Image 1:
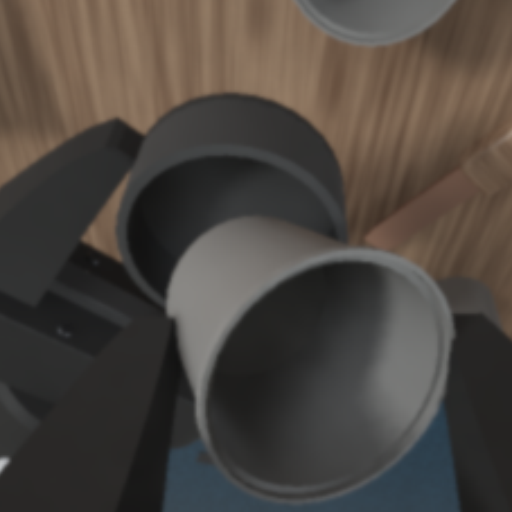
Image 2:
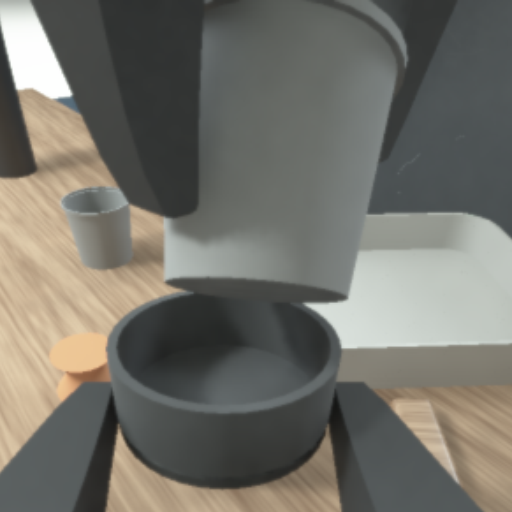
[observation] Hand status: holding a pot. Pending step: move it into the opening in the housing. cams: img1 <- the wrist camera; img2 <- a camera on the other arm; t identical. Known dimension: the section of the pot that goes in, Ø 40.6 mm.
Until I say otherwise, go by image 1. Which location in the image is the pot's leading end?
(251, 301)
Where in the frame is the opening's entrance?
(233, 250)
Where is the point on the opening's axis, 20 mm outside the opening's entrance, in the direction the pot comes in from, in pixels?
(226, 308)
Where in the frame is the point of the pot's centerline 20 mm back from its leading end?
(284, 333)
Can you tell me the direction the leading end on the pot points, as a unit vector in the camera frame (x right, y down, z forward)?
[-0.41, -0.43, 0.80]
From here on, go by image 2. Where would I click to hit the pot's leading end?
(255, 292)
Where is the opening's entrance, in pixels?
(223, 338)
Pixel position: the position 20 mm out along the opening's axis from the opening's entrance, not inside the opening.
(224, 257)
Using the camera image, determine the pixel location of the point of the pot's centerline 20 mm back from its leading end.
(265, 197)
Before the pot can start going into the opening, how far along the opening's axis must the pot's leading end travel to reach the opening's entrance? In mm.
12.4 mm
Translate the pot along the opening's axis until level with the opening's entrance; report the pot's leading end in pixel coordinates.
(252, 340)
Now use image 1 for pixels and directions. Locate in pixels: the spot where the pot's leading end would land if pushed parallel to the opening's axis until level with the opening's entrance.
(254, 266)
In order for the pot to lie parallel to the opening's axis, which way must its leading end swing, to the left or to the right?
Right
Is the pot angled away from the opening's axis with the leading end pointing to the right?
No
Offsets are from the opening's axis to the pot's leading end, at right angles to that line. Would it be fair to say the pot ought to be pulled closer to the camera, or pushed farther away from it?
pulled
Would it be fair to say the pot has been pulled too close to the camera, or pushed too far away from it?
pushed
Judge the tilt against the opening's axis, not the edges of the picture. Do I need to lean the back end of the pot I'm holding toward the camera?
No.
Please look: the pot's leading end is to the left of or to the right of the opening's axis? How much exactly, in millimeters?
5.5 mm right
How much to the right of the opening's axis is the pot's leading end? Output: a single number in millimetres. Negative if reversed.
5.5
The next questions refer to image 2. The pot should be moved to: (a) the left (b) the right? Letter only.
a
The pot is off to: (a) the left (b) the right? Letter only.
b
